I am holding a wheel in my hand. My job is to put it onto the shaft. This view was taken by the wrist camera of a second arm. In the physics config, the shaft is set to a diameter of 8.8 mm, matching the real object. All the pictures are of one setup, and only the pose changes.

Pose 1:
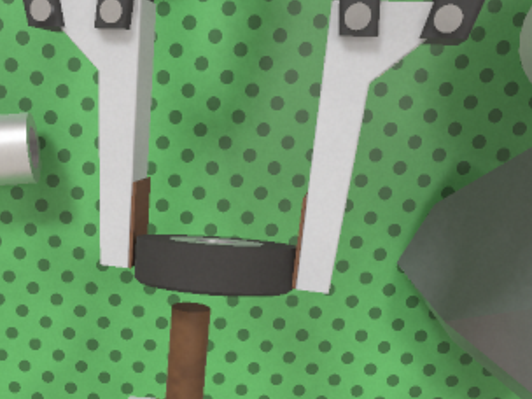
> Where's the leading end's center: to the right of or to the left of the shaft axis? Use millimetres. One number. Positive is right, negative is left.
+4.4
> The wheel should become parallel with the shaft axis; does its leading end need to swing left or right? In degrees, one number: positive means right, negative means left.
0
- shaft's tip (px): (191, 307)
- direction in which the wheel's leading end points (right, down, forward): [-0.06, 0.98, 0.18]

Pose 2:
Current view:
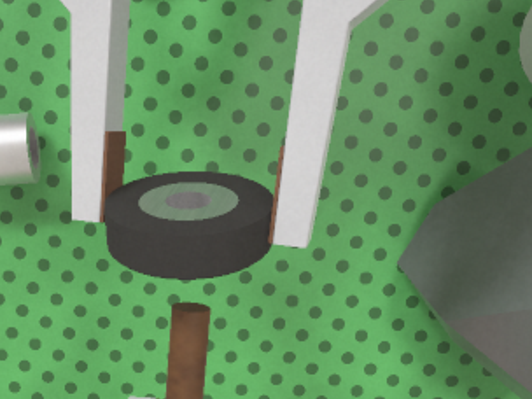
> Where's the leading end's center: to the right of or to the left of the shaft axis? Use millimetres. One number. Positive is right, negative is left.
-1.6
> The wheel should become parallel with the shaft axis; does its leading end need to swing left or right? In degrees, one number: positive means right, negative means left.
-5
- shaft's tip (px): (191, 307)
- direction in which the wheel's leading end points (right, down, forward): [0.05, 0.86, 0.52]

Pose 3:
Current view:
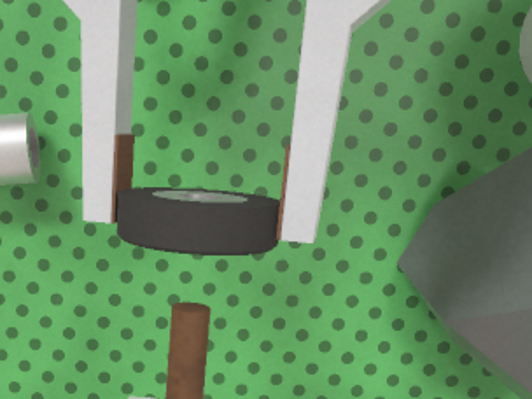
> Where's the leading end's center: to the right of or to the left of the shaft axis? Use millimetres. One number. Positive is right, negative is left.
0.0
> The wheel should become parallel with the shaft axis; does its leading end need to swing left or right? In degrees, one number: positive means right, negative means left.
0
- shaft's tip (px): (191, 307)
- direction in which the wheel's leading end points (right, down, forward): [-0.05, 0.96, 0.27]

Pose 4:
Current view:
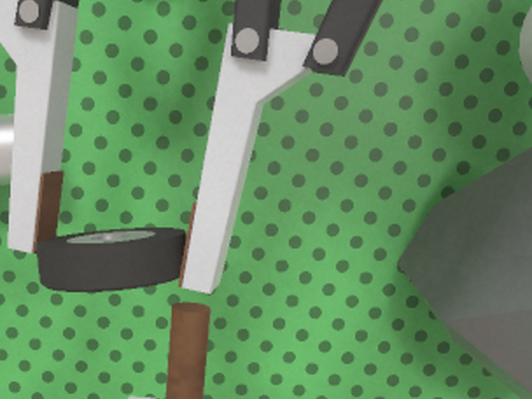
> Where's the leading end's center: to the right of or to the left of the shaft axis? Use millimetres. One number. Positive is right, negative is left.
-18.0
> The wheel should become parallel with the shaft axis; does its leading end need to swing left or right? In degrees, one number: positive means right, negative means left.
-8
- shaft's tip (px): (191, 307)
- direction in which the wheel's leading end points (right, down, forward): [0.08, 0.97, 0.22]

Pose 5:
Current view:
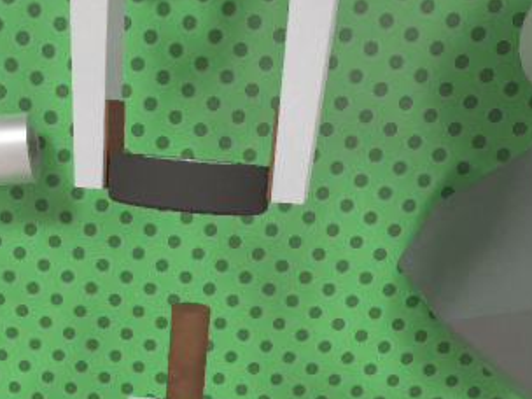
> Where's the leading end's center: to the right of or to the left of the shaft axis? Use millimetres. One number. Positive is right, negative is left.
-2.6
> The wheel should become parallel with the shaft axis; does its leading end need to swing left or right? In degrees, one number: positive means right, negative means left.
+2
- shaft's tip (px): (191, 307)
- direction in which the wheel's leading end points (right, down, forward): [-0.09, 0.97, 0.25]

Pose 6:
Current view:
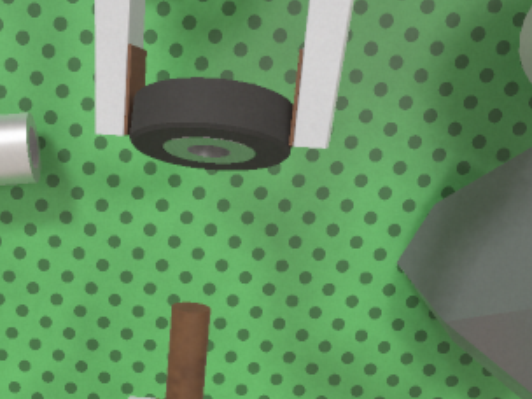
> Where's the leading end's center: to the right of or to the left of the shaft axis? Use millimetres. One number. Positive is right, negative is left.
+1.2
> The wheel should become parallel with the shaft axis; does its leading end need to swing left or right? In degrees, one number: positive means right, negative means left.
+2
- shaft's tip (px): (191, 307)
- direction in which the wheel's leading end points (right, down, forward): [-0.11, 0.99, -0.02]

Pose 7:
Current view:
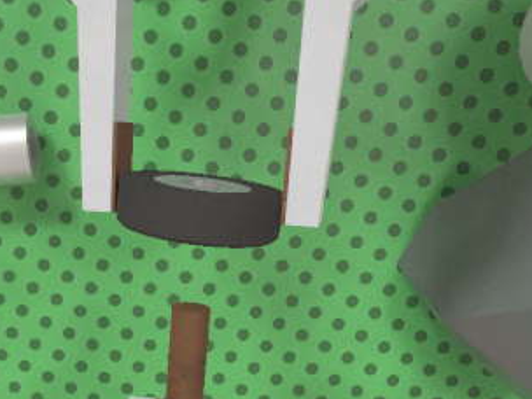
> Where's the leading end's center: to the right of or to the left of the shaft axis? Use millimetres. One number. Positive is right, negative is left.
-0.2
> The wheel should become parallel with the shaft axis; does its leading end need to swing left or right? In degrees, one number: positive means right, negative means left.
+3
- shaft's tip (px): (191, 307)
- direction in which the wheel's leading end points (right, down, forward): [-0.10, 0.94, 0.32]

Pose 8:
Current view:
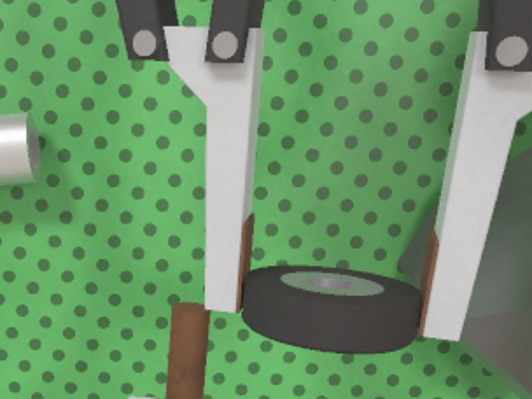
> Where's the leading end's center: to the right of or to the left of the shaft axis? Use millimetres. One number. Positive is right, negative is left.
+28.8
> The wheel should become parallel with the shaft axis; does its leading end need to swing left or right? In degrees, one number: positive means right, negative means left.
0
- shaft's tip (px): (191, 307)
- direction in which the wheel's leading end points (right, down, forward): [-0.05, 0.96, 0.27]
